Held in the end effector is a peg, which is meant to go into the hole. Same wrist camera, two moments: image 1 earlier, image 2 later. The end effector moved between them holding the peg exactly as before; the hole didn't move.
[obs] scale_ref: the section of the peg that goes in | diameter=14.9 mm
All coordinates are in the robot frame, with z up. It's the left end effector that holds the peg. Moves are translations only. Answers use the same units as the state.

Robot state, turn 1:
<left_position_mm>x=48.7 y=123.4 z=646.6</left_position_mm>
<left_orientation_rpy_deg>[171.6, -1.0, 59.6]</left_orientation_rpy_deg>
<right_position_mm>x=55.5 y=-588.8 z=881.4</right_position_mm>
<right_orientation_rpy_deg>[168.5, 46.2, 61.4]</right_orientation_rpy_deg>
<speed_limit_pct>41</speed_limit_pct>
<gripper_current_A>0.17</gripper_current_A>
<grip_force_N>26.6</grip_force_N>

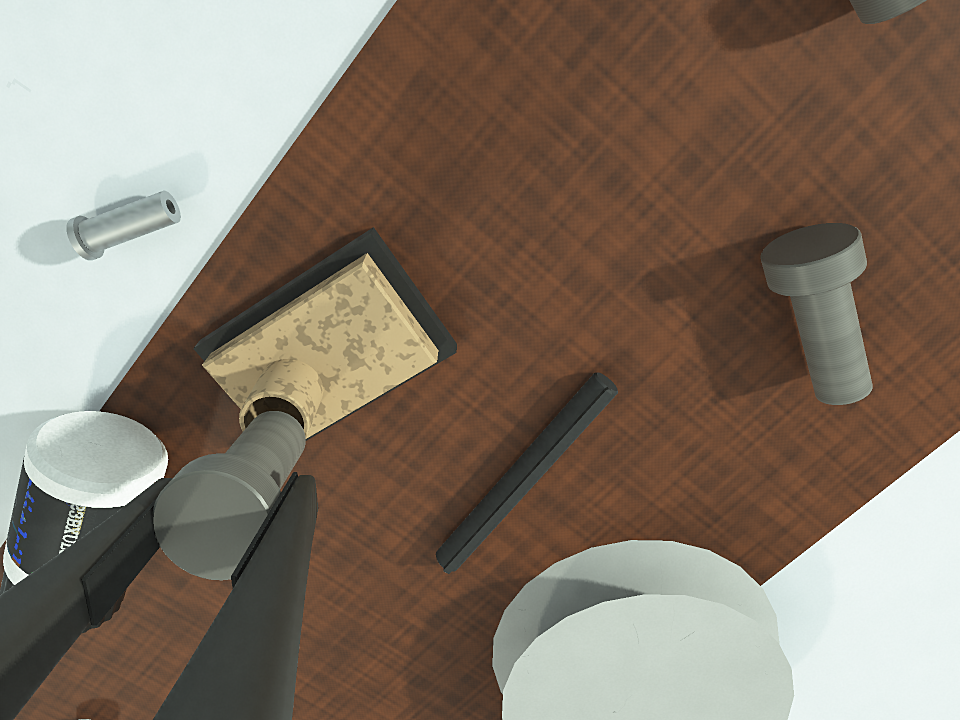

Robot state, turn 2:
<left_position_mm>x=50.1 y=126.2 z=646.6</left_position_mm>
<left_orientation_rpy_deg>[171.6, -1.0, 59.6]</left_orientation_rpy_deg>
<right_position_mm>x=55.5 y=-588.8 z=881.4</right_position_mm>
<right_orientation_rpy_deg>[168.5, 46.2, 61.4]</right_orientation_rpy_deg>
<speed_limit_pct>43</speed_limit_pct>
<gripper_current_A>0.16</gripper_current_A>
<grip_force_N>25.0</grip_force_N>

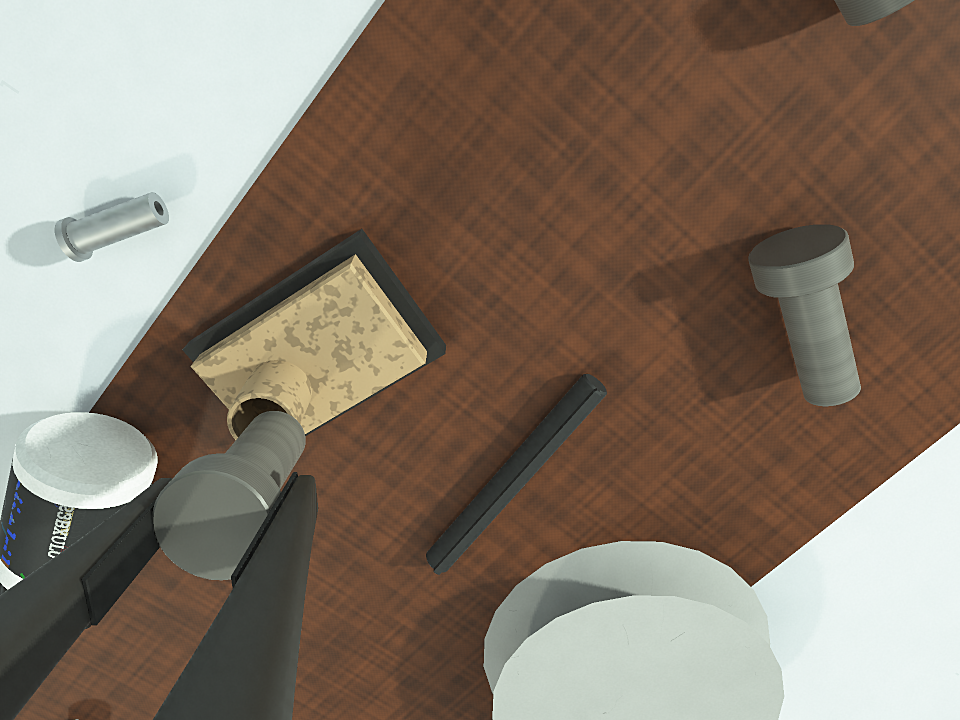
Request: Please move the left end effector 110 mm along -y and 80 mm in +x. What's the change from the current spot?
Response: x=80.0 y=-110.0 z=0.0
